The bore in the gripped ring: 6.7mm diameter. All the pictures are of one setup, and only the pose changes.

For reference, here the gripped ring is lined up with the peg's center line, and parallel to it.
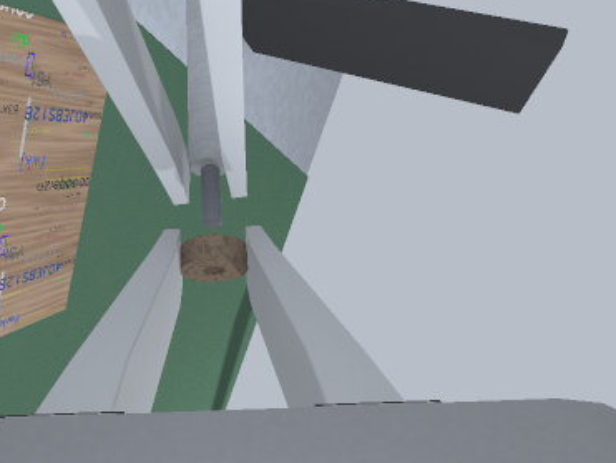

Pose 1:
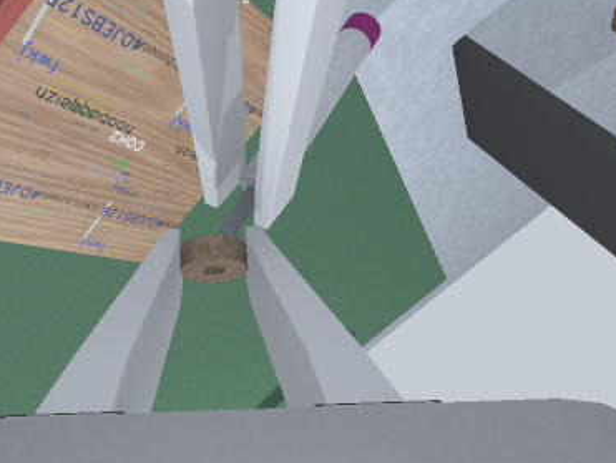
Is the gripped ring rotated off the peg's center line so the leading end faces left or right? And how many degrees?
32.6° left
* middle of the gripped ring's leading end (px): (213, 247)
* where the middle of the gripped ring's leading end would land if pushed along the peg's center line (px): (225, 230)
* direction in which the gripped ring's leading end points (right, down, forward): [-0.03, -0.91, 0.41]

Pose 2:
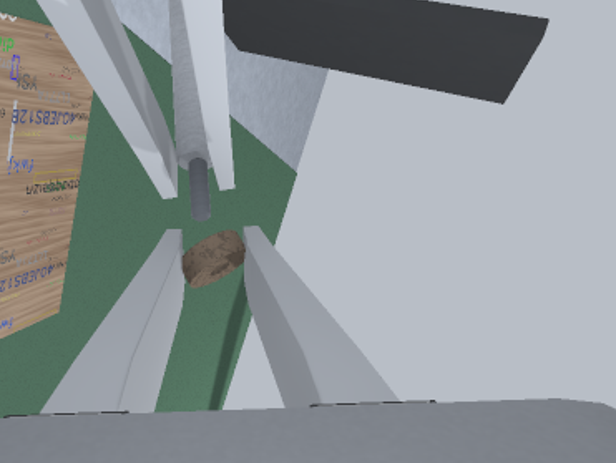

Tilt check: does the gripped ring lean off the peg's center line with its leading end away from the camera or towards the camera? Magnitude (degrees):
3.1° towards

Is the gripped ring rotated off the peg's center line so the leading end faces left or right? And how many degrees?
25.2° left
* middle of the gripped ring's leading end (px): (207, 248)
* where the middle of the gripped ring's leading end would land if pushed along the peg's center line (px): (205, 217)
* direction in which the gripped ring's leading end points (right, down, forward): [-0.49, -0.81, 0.32]

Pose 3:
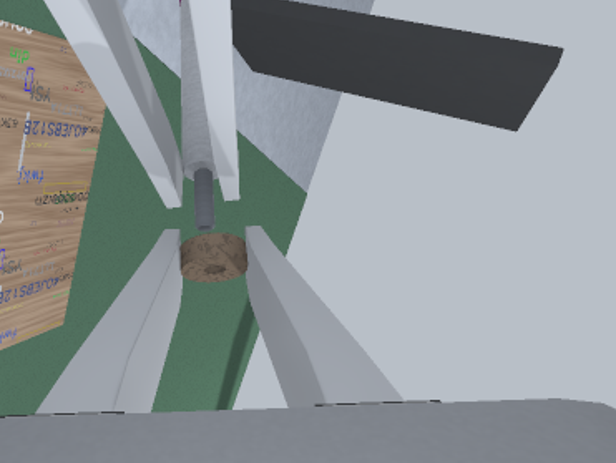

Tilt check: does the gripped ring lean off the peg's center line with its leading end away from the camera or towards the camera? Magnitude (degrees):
0.2° towards

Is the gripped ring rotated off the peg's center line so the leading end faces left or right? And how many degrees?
2.8° left
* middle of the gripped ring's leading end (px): (212, 247)
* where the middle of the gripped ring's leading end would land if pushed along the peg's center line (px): (211, 228)
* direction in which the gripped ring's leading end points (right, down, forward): [-0.08, -0.90, 0.44]

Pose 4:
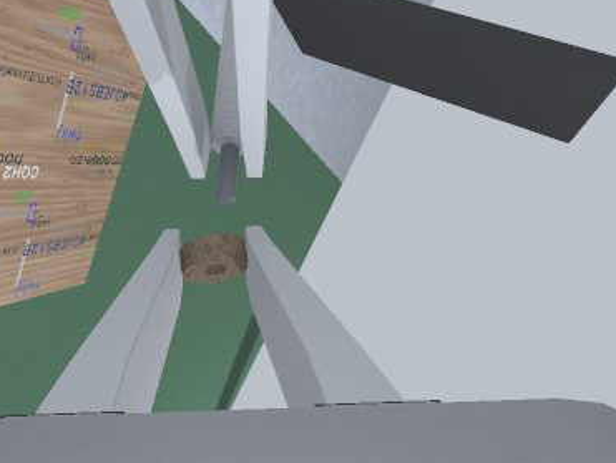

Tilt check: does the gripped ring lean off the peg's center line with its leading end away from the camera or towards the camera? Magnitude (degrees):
1.5° away

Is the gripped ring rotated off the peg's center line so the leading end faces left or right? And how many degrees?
15.3° left
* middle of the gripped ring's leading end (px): (211, 247)
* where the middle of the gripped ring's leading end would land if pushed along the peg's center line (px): (216, 199)
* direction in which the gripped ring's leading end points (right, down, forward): [-0.17, -0.89, 0.41]

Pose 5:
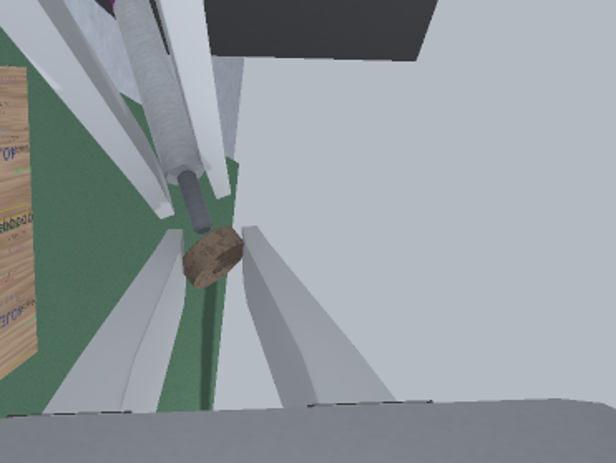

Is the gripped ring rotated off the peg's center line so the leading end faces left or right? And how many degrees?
20.2° left
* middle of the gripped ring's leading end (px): (206, 248)
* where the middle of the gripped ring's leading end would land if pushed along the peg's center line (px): (201, 233)
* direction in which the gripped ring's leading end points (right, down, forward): [-0.60, -0.73, 0.33]

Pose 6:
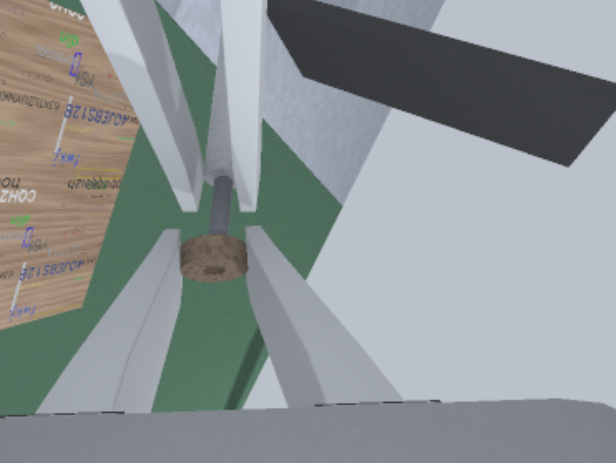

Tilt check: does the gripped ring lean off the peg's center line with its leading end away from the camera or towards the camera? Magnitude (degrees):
1.4° towards

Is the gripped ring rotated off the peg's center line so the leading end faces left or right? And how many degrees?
7.6° left
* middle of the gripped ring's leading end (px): (213, 247)
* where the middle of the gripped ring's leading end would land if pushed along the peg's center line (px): (214, 235)
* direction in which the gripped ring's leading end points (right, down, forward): [-0.03, -0.91, 0.41]

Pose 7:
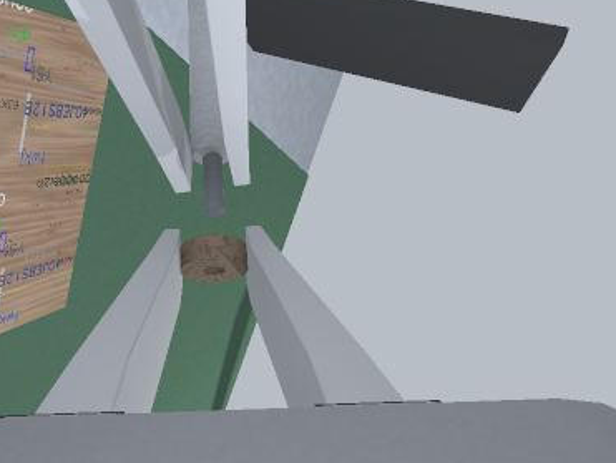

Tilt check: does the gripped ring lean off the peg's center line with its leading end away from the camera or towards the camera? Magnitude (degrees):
0.0°

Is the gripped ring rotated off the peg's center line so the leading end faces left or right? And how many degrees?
0.0°
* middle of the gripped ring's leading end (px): (213, 247)
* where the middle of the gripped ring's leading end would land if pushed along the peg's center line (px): (212, 219)
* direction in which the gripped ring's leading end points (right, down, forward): [-0.03, -0.91, 0.41]
